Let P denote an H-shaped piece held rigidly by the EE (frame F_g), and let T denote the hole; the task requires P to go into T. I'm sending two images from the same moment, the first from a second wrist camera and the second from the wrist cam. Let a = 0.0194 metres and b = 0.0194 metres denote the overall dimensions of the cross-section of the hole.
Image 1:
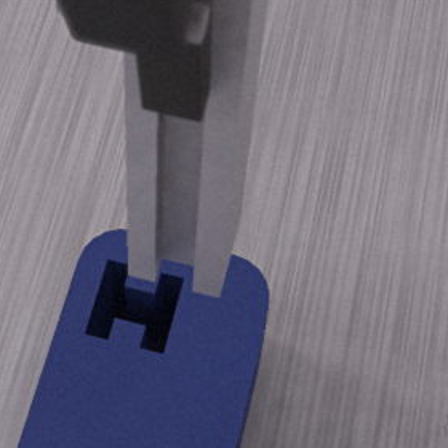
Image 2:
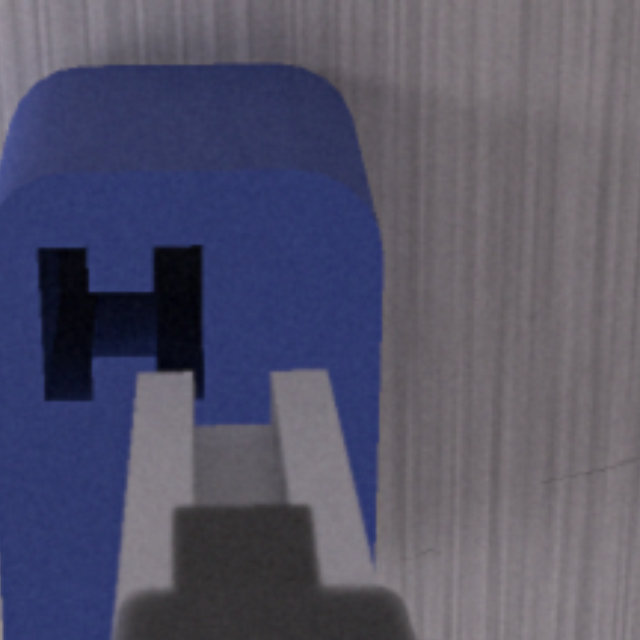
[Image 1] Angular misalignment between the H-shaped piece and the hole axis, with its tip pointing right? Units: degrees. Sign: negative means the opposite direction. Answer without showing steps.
-3

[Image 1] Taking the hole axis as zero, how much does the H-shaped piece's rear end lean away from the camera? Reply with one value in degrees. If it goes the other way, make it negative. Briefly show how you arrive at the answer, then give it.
Tip at (185, 248)
30 mm back along its center line: (189, 169)
If it were straight, that would be at (184, 187)
The difference has a component of 18.8 px away from the camera
At about 4.87 px/mm, that's 18.8 / 4.87 = 3.9 mm
Its rear end leans asin(3.9 / 30) = 7° that way, so its tip points toward the camera
Answer: 7

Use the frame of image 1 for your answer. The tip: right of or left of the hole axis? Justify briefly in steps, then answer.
Tip at (185, 248), hole at (135, 305)
Gap along the axis ≈ 42.3 mm
Pushed straight in, it lands at (186, 315)
Its miss has a component of 50.5 px right
Scale that way ≈ 4.19 px/mm
Offset = 50.5 / 4.19 = 12.1 mm
Answer: Right

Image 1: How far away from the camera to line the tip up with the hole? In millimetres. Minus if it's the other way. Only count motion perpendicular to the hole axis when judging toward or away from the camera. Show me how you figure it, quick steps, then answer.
Image 1: tip at (185, 248), hole at (135, 305)
Image 2: tip at (233, 460), hole at (122, 324)
Let g be the gap along the axis, d the offset away from image 1's camera, and s the offset to the right in image 1
s ≈ 12.0 mm
In image 1 it looks 10.2 mm out along the axis: 0.33 g + 0.94 d - 0.06 s = 10.2
In image 2 it looks 12.9 mm out along the axis: 0.35 g - 0.85 d - 0.39 s = 12.9
Solving: g = 42.3 mm, d = -3.2 mm
Answer: 3.2
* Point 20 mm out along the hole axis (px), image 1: (131, 275)
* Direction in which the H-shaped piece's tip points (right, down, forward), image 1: [-0.03, 0.61, 0.79]
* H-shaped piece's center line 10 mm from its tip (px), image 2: (234, 488)
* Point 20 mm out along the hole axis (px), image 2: (117, 387)
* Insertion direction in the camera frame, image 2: [-0.01, -0.50, 0.86]
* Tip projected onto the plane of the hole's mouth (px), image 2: (226, 317)
